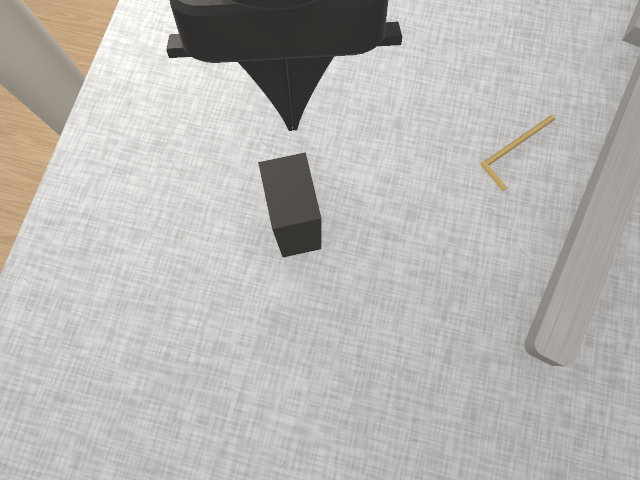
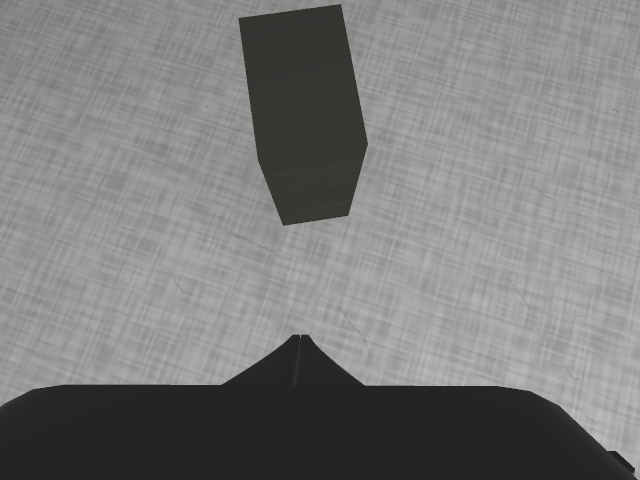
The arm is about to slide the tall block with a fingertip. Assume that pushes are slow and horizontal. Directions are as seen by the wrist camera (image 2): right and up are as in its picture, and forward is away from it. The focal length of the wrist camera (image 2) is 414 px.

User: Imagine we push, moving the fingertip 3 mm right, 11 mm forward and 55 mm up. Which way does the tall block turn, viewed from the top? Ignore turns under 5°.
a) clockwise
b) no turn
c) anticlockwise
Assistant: b

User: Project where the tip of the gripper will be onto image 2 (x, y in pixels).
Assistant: [309, 200]

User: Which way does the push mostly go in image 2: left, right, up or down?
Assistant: up

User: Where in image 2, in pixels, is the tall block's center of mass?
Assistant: [305, 139]

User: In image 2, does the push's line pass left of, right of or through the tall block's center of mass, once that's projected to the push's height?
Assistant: Through it
